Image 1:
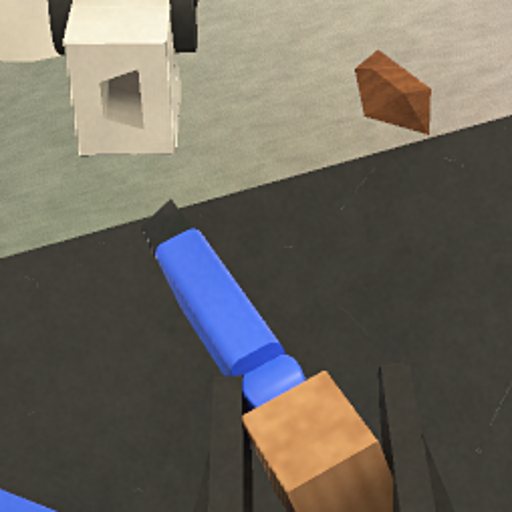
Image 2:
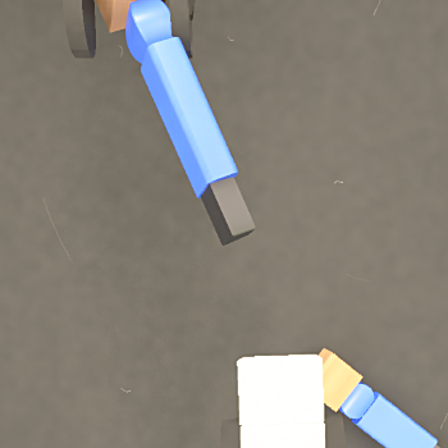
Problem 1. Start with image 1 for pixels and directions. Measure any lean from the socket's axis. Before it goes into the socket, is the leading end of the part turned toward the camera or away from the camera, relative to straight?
away
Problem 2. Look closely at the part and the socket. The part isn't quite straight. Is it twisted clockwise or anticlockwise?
anticlockwise
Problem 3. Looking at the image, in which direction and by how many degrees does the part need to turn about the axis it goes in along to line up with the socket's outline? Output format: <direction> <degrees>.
clockwise 17
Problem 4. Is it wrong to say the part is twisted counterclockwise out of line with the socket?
No
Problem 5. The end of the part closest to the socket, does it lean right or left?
It leans left.
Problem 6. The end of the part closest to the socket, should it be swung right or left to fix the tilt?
It should be swung right.
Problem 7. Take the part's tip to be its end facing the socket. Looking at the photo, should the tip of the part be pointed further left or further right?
It should be pointed further right.
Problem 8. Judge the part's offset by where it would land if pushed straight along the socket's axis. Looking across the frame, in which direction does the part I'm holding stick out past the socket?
To the right.
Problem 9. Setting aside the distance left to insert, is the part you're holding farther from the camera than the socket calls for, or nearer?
Farther
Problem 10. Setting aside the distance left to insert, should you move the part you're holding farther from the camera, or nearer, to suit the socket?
Nearer
